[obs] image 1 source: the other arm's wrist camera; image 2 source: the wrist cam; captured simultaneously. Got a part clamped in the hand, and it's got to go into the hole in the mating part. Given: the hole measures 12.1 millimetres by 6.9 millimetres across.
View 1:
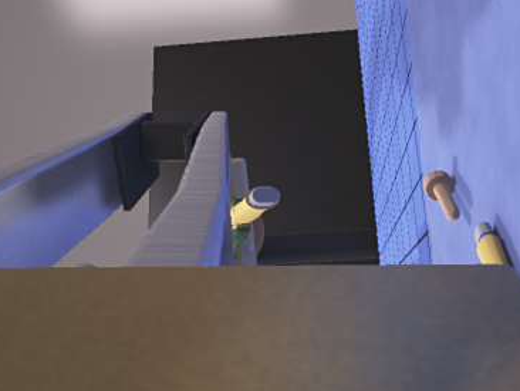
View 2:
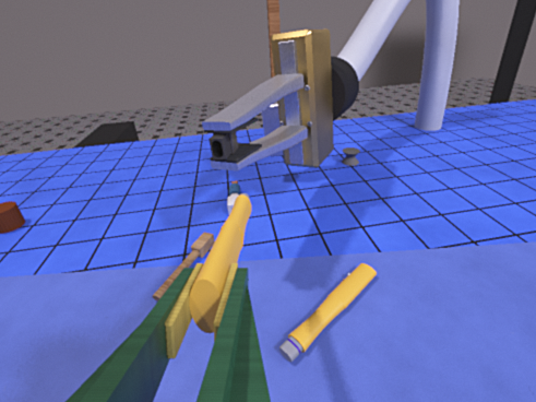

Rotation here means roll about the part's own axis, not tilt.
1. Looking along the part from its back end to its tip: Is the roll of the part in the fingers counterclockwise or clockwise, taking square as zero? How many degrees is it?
Counterclockwise, 5.5°
